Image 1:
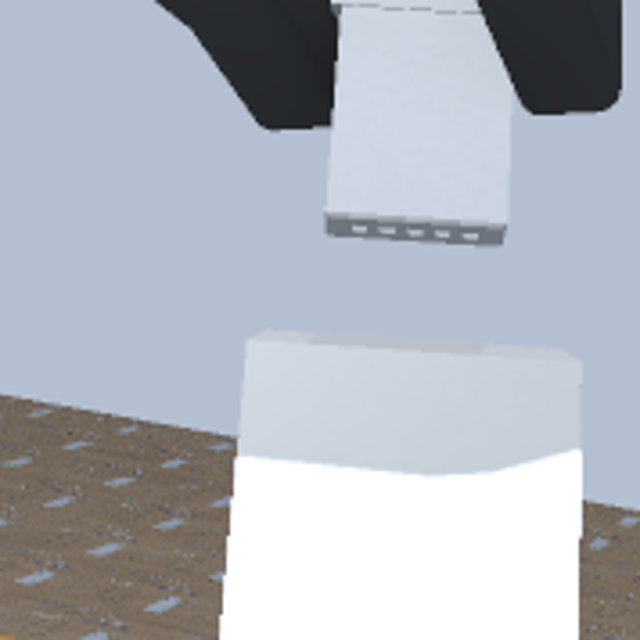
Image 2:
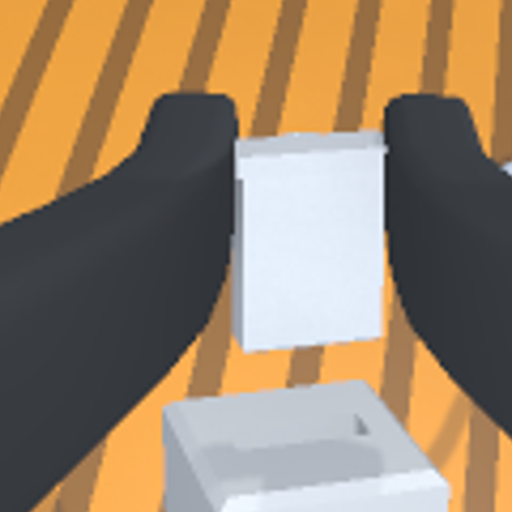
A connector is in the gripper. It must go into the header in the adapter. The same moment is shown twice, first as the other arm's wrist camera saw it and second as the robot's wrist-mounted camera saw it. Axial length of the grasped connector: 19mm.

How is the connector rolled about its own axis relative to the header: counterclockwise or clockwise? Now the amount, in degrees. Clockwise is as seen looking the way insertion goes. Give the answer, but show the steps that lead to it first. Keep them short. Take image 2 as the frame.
Across its leading end, its midline runs from x=237, y=344 to x=373, y=330
Matched to the header, that would run from x=237, y=345 to x=373, y=330
So it's rolled about 1° clockwise
Answer: Clockwise, 1 deg

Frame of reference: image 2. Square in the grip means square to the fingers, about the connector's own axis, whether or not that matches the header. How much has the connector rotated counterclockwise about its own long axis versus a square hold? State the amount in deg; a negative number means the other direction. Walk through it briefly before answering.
Across its leading end, its midline runs from x=237, y=344 to x=373, y=330
Square in the fingers, that would run from x=235, y=336 to x=376, y=338
So it's rolled about 16° counterclockwise
Answer: 16

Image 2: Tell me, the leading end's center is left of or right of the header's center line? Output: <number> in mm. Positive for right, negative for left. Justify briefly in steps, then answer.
Leading end at x=306, y=337, header at x=297, y=431
Gap along the axis ≈ 10.8 mm
Pushed straight in, it lands at x=305, y=442
Its miss has a component of 7.6 px right
Scale that way ≈ 10.52 px/mm
Offset = 7.6 / 10.52 = 0.7 mm
Answer: 0.7

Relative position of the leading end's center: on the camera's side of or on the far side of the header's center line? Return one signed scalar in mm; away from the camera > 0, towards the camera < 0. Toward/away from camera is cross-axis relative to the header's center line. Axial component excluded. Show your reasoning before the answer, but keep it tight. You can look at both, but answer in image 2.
Image 2: leading end at x=306, y=337, header at x=297, y=431
Image 1: leading end at x=415, y=232, header at x=405, y=387
Let g be the gap along the axis, d the offset away from image 2's camera, and s the offset to the right in image 2
s ≈ 0.7 mm
In image 2 it looks 8.6 mm out along the axis: 0.89 g + 0.45 d = 8.6
In image 1 it looks 11.1 mm out along the axis: 0.96 g - 0.28 d + 0.07 s = 11.1
Solving: g = 10.8 mm, d = -2.3 mm
Answer: -2.3

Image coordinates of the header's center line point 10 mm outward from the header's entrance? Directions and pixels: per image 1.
x=412, y=255

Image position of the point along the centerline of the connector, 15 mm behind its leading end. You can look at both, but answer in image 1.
x=425, y=44

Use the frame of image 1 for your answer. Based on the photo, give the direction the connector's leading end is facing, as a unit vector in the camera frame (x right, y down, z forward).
[-0.04, 0.90, -0.44]

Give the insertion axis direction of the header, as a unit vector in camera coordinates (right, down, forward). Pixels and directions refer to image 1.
[-0.04, 0.89, -0.46]

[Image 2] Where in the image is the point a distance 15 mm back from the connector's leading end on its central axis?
x=308, y=183

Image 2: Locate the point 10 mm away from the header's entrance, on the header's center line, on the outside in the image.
x=298, y=335

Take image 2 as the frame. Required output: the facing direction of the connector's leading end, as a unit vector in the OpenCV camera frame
[-0.03, 0.95, 0.32]

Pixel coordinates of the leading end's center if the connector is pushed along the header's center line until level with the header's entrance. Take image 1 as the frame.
x=407, y=377
